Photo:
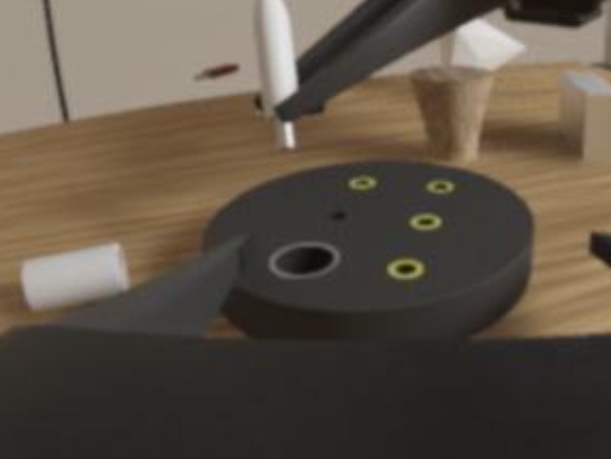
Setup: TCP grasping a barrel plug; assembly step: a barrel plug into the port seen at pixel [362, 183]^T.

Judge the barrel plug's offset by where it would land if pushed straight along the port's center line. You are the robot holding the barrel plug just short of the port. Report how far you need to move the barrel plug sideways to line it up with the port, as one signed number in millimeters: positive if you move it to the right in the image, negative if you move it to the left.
+24.7 mm
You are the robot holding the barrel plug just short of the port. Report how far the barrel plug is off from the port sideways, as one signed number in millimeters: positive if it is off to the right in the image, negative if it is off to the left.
-24.7 mm
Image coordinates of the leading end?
[287, 149]
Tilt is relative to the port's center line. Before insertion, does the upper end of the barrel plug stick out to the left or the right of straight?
left
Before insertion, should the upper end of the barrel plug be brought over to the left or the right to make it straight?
right
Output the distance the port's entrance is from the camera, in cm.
20.2 cm
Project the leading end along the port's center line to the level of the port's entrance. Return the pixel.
[293, 204]
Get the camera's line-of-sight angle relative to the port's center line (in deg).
68°
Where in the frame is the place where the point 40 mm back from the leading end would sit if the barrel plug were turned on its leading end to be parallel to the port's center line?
[274, 27]
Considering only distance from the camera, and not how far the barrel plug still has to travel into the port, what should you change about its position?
Move it farther from the camera
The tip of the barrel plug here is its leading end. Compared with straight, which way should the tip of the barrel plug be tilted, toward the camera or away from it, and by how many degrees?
Away from the camera, 18°
